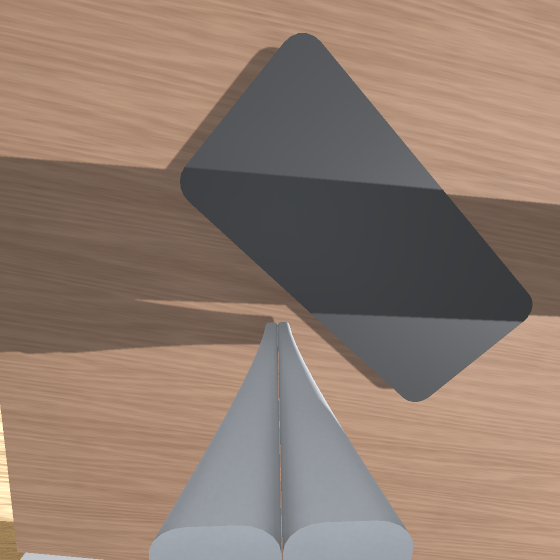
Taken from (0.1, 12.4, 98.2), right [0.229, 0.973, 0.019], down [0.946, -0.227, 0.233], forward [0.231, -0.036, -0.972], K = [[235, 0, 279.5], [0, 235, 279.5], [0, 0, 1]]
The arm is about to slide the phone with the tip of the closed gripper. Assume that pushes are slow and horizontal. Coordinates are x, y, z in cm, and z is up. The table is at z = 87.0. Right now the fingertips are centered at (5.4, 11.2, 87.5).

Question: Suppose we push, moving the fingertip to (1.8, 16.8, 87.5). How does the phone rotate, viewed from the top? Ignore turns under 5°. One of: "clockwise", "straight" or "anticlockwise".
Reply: straight
